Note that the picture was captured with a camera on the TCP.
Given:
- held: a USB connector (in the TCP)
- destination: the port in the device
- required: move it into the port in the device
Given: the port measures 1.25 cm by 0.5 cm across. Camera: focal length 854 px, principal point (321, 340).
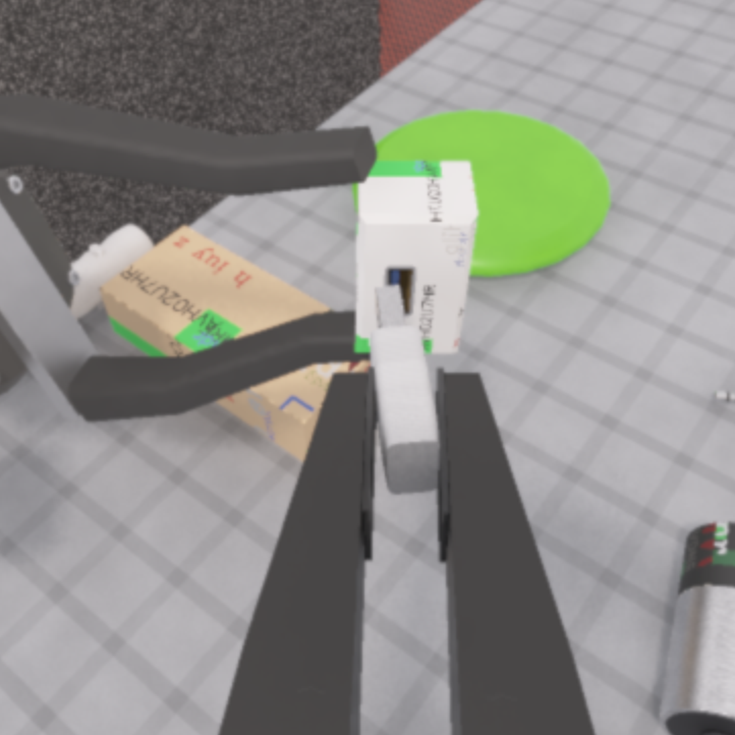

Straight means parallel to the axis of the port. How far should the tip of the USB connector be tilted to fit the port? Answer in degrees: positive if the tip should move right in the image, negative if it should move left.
+5°
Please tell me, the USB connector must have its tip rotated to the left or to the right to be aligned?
To the right.
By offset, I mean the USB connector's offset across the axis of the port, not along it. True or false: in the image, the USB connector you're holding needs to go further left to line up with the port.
False
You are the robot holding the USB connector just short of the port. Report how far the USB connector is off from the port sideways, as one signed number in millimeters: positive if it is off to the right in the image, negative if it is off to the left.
-2 mm
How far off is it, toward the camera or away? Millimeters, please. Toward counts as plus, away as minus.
+5 mm
